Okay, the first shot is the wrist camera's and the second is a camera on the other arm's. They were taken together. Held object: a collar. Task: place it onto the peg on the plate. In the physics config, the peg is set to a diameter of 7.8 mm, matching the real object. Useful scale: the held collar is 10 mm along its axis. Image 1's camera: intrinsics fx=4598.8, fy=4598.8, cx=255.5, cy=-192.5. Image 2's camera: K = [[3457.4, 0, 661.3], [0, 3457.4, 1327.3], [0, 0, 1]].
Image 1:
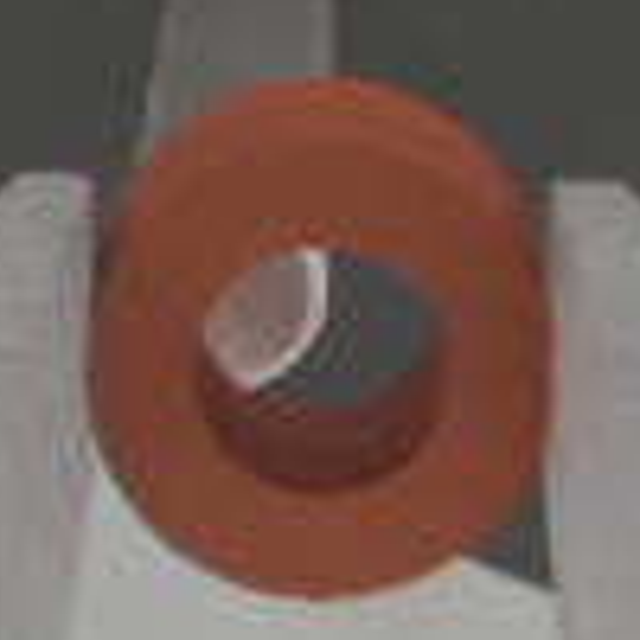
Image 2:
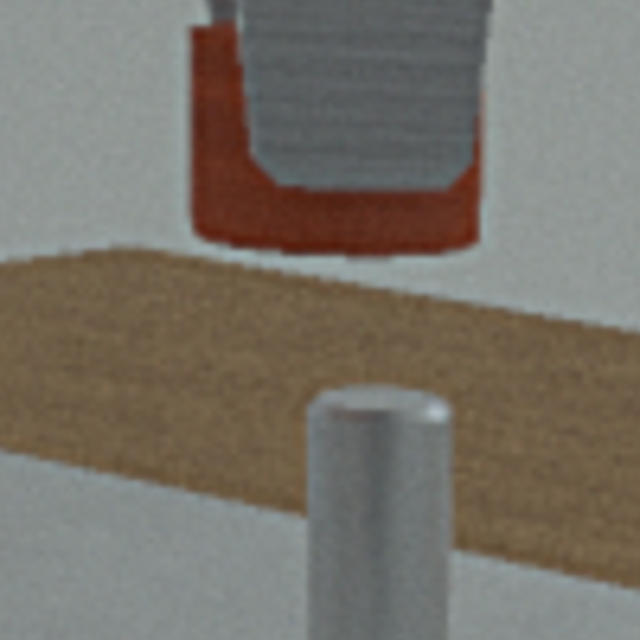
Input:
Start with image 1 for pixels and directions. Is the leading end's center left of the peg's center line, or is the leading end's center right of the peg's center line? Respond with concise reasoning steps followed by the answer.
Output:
Leading end at (314, 293), peg at (220, 291)
Gap along the axis ≈ 7.8 mm
Pushed straight on, it lands at (315, 240)
Its miss has a component of 95.4 px right
Scale that way ≈ 27.18 px/mm
Offset = 95.4 / 27.18 = 3.5 mm
Answer: right
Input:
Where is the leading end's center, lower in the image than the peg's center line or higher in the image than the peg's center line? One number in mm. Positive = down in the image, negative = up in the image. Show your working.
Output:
Leading end at (314, 293), peg at (220, 291)
Gap along the axis ≈ 7.8 mm
Pushed straight on, it lands at (315, 240)
Its miss has a component of 50.9 px up in the image
Scale that way ≈ 26.51 px/mm
Offset = 50.9 / 26.51 = 1.9 mm
Answer: -1.9
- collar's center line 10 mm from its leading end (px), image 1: (320, 369)
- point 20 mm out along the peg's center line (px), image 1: (205, 443)
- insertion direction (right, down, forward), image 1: [0.02, -0.14, 0.99]
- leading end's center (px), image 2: (336, 239)
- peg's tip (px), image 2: (380, 398)
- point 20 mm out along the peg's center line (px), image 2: (382, 4)
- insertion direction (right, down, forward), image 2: [-0.04, 0.90, 0.43]
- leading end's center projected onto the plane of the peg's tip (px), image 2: (335, 386)
